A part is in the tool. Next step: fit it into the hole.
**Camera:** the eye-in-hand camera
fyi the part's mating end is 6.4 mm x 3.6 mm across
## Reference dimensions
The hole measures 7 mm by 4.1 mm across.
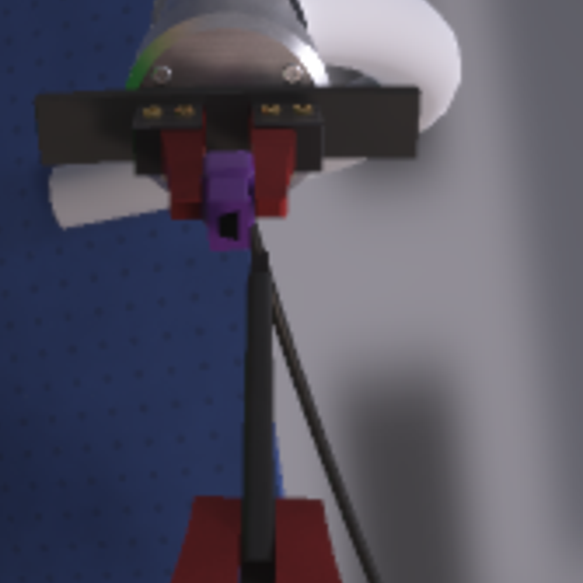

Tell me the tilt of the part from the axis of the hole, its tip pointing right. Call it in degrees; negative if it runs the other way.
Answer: 2.2

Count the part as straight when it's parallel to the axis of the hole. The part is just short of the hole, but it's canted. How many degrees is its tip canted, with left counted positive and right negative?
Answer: -2.2°

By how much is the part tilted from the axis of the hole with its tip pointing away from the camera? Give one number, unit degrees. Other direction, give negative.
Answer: -5.0

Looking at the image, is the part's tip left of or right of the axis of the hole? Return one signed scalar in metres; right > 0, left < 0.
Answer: 0.0058

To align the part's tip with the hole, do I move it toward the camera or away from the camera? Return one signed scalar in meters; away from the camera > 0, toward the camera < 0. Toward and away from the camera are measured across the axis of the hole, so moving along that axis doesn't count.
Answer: -0.0028

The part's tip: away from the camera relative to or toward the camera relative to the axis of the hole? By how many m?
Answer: Away, 0.0028 m

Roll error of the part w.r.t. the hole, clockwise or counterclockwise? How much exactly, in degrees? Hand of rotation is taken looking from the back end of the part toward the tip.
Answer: Unclear from this view: probably between 10.0° clockwise and 20.0° counterclockwise. I'd look again from closer, or from another side.

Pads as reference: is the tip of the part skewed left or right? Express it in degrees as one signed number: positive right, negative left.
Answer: -0.7

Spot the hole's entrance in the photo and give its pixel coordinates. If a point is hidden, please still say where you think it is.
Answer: (228, 225)

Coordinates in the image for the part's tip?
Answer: (259, 263)

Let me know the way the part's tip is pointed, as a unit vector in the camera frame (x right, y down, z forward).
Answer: [0.00, -0.66, 0.75]

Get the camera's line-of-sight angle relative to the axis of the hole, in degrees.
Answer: 26.2°

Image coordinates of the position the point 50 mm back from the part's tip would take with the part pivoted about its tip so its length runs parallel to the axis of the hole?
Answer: (271, 429)

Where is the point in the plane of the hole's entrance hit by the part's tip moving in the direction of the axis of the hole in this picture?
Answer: (257, 237)
